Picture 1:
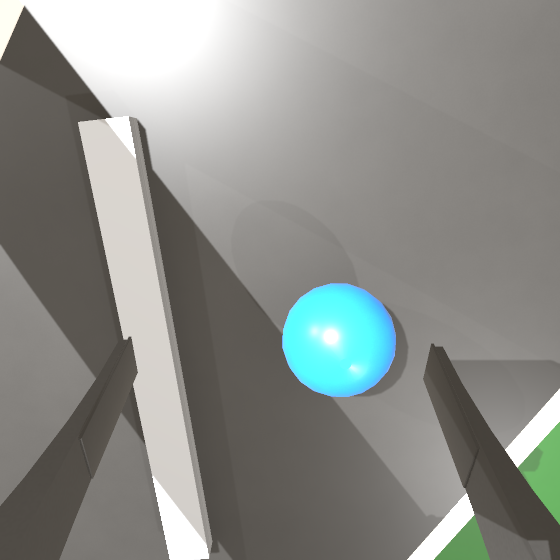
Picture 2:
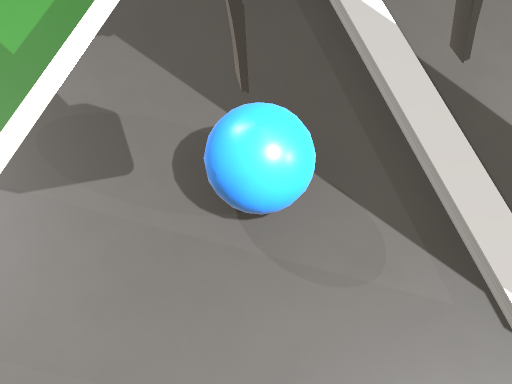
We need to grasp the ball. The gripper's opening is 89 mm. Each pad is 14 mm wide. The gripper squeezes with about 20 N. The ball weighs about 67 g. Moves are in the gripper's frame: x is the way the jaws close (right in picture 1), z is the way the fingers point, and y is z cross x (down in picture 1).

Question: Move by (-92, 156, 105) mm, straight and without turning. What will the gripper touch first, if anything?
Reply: The table

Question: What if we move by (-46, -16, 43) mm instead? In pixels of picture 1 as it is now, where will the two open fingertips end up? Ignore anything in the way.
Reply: (37, 242) and (277, 247)

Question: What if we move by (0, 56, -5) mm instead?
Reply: (153, 485) and (402, 492)
